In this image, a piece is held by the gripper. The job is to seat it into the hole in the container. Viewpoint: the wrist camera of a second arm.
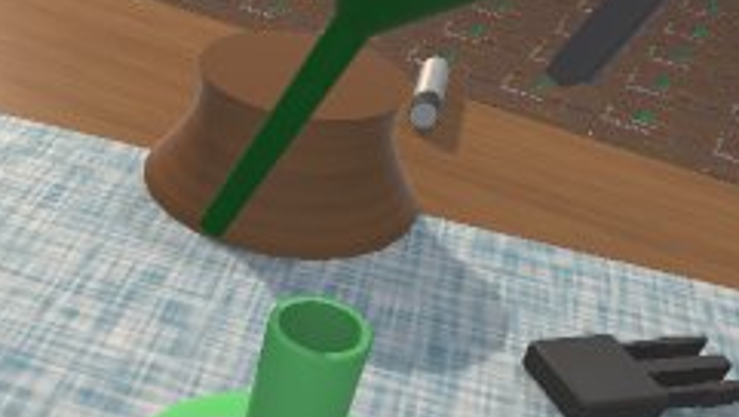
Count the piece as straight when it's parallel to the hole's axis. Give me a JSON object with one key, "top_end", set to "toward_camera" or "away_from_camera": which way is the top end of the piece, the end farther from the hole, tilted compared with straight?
{"top_end": "toward_camera"}
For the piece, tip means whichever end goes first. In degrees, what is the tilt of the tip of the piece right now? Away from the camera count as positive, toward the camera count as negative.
+2°
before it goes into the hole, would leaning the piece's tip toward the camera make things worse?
no
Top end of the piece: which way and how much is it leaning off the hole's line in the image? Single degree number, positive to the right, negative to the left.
22°
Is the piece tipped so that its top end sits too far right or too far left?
right
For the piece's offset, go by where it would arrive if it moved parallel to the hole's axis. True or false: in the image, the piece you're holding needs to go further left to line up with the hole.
False
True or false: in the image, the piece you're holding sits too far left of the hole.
True
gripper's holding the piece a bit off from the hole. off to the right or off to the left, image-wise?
to the left
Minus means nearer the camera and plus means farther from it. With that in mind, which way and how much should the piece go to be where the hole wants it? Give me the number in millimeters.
-18.0 mm
